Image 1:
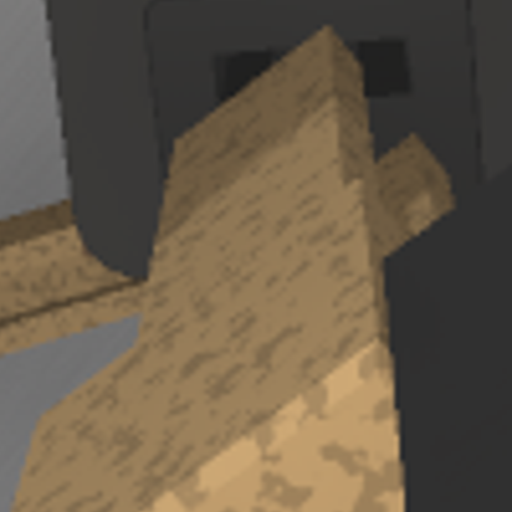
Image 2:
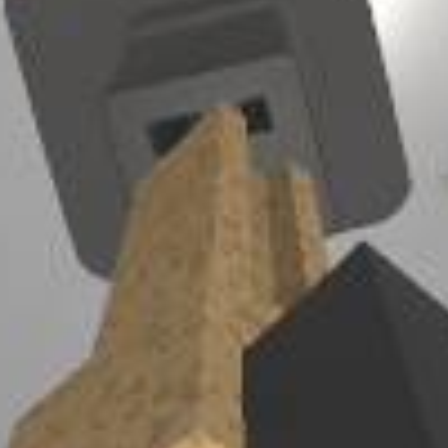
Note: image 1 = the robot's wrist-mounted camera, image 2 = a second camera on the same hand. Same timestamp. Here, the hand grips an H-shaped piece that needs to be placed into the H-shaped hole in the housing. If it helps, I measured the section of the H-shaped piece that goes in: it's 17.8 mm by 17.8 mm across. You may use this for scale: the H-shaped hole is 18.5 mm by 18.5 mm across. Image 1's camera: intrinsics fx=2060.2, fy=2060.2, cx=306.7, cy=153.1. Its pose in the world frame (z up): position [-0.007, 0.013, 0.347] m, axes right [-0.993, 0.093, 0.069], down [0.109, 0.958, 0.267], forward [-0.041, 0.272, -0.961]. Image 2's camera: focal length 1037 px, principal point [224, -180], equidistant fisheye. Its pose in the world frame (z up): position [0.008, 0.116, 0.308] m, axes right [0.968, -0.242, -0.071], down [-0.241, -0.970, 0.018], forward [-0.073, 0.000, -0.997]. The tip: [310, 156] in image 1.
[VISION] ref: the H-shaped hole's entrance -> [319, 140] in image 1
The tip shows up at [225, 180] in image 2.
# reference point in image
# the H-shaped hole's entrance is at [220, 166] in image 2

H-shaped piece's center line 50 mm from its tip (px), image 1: [319, 356]
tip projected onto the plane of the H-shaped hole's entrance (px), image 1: [311, 138]
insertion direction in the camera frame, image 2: [0.00, 0.00, 1.00]
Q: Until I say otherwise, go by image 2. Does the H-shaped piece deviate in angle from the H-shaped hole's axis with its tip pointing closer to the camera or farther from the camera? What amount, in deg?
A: 0 deg
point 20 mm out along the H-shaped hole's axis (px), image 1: [319, 203]
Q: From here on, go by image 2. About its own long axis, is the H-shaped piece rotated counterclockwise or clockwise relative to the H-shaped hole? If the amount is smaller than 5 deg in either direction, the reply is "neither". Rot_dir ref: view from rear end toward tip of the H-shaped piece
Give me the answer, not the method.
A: counterclockwise
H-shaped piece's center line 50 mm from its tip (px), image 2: [219, 344]
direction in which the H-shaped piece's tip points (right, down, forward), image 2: [0.01, 0.00, 1.00]
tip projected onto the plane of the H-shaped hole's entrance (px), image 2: [225, 166]
